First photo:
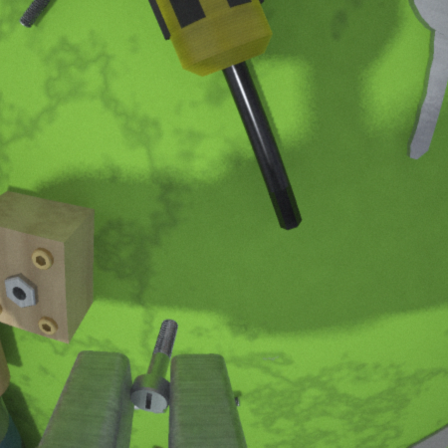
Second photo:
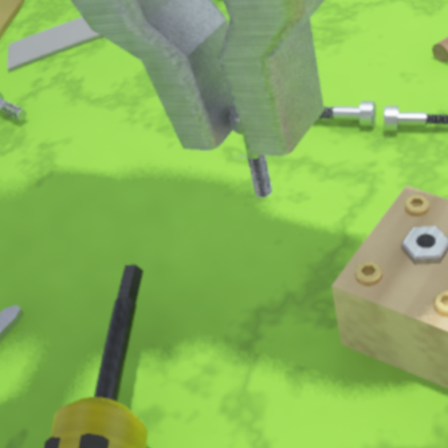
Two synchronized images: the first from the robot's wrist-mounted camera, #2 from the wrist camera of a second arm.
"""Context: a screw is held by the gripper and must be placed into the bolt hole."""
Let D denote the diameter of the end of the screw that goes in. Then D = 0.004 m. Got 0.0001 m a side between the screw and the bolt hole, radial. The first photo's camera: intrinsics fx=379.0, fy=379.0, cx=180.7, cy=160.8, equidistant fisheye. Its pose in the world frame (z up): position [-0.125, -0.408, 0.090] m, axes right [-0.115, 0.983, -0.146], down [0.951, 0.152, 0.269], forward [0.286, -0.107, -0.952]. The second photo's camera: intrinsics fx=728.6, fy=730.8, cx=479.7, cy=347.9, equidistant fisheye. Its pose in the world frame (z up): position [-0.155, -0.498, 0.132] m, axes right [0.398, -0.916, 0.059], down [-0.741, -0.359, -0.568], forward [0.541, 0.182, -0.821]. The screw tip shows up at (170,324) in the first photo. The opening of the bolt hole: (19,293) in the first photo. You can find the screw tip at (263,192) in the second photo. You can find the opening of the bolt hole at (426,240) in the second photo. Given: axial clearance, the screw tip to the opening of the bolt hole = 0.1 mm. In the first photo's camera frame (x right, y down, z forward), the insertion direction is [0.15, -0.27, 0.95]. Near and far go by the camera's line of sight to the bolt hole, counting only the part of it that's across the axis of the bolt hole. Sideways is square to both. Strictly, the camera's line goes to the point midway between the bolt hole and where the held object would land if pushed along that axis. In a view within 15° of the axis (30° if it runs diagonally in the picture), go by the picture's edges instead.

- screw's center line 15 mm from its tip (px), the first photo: (157,371)
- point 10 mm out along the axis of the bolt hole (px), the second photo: (426,206)
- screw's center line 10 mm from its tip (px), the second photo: (256,157)
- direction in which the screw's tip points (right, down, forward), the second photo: [-0.06, 0.57, 0.82]
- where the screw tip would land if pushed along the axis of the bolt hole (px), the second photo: (263,192)
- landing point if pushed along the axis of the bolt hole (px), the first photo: (170,324)

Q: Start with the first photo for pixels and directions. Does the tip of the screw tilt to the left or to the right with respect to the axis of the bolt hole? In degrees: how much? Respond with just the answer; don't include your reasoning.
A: 0.0°

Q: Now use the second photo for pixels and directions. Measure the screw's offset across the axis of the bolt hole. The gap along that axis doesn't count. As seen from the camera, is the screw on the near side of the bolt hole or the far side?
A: far

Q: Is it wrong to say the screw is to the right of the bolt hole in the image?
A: Yes

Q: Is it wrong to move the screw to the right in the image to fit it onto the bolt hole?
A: No
